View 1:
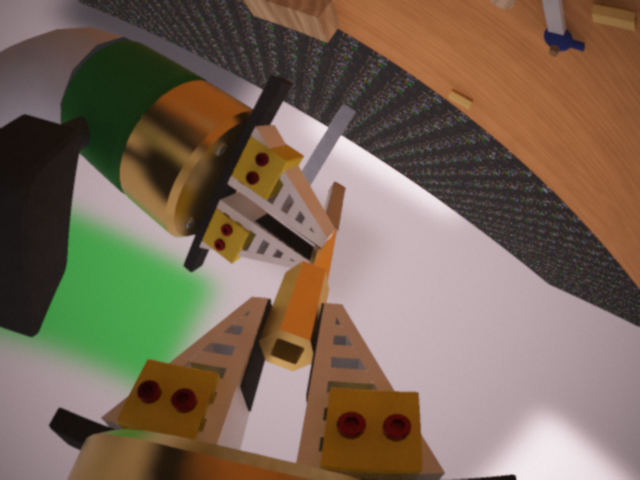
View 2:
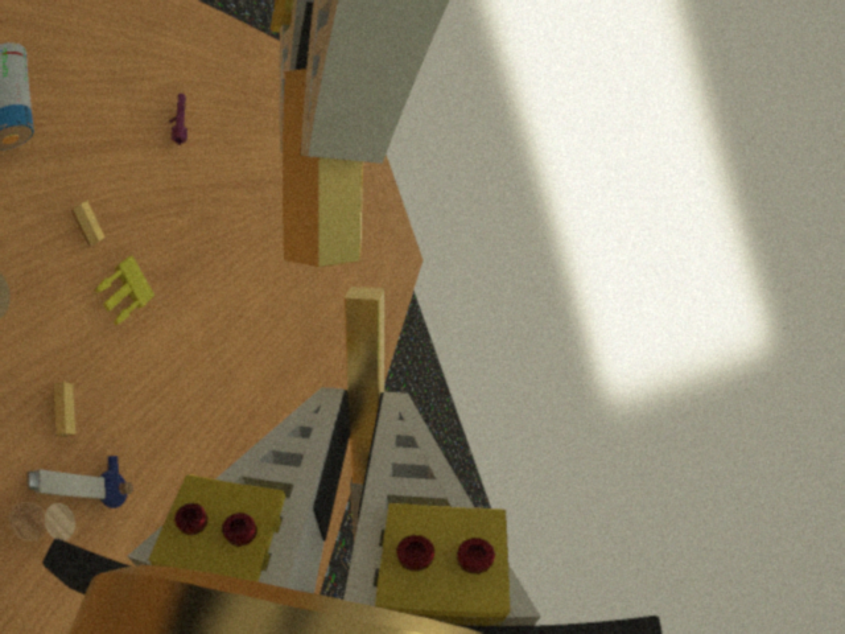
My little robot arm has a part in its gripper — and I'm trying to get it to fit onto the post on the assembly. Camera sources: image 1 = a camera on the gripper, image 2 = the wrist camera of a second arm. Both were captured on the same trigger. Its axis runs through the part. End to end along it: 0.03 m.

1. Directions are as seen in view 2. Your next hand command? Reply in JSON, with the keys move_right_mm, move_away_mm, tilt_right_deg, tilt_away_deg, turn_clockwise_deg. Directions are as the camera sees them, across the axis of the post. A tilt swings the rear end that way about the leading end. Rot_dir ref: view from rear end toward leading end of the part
{"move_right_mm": 6.9, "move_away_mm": 3.2, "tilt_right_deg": -1, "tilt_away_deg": 1, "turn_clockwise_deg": 9}
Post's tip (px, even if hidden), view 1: [314, 286]
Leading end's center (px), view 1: [307, 280]
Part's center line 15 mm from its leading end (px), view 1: [298, 312]
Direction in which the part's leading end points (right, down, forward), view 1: [0.13, -0.47, 0.87]
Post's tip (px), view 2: [364, 292]
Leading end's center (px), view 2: [323, 256]
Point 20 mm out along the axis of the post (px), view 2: [365, 179]
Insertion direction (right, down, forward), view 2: [-0.03, 0.93, 0.37]
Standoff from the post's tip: 0.0077 m
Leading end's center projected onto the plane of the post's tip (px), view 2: [325, 300]
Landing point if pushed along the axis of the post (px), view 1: [311, 266]
